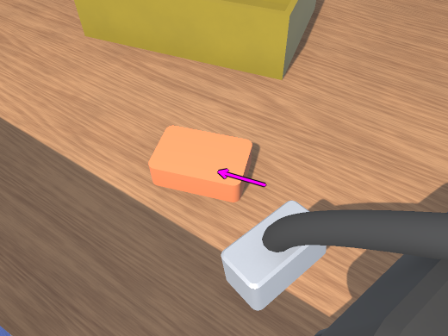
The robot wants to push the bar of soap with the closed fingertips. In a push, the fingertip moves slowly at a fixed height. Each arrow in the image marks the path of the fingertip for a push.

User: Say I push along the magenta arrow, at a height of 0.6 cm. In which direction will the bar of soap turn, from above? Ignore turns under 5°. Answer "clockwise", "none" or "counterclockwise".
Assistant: none

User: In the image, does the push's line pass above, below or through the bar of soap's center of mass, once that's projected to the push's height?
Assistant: Through it

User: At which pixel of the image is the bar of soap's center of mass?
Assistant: [201, 162]

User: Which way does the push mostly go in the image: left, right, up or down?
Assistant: left
